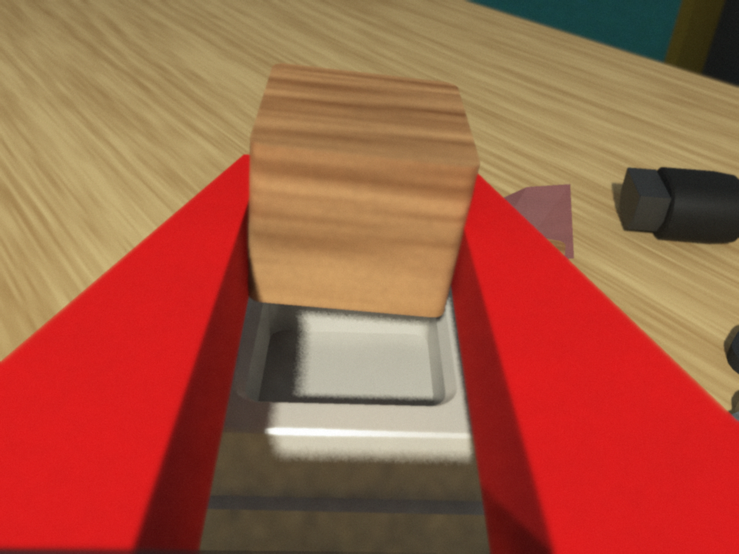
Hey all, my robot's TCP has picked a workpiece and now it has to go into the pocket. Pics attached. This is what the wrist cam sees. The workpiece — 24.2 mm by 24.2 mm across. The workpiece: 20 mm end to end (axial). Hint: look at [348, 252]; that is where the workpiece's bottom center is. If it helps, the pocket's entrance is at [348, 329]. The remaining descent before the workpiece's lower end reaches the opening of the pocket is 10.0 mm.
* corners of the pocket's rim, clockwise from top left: [267, 274], [432, 278], [448, 399], [241, 394]
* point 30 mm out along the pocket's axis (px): [352, 125]
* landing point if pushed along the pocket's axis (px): [347, 310]
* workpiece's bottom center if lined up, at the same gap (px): [349, 270]

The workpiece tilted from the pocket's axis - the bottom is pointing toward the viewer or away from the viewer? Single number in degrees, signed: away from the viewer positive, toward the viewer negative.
1

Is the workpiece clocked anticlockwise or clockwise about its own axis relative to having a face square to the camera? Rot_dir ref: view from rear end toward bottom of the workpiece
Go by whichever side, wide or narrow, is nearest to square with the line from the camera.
anticlockwise

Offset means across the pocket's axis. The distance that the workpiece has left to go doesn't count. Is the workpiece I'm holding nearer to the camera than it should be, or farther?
It's farther than it should be.

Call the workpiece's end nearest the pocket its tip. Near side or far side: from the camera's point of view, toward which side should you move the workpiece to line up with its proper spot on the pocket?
Near side

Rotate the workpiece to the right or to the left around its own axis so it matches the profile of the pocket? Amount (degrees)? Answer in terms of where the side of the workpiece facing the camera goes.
left, 1 degree
